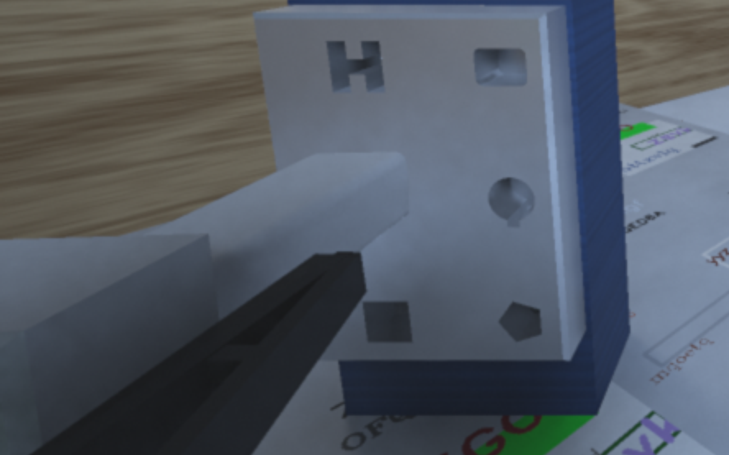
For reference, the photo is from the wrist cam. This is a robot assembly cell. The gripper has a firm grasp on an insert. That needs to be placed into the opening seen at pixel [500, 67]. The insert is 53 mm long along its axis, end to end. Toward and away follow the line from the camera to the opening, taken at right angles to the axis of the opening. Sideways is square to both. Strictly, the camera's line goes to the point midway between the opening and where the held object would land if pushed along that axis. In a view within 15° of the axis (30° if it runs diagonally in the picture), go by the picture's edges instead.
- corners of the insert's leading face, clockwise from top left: (307,153), (406,150), (411,216), (314,219)
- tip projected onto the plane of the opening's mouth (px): (568,56)

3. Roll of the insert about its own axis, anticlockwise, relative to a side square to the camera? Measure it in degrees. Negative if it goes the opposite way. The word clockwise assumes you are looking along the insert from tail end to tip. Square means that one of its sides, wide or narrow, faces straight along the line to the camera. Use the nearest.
-31
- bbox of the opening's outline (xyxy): [472, 48, 527, 86]

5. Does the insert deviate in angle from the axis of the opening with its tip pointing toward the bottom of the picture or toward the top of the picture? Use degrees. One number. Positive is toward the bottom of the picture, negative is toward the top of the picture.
1

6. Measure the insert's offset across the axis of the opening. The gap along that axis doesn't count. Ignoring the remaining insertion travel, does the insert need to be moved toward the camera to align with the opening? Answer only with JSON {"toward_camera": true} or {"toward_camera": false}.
{"toward_camera": false}

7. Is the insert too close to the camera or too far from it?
Too close
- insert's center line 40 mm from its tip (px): (75,358)
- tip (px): (360,185)
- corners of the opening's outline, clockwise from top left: (472,48), (525,48), (527,86), (476,86)

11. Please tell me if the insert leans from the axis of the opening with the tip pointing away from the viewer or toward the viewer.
away

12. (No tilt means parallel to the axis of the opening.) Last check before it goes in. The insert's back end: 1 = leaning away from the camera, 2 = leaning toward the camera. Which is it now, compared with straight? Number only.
2
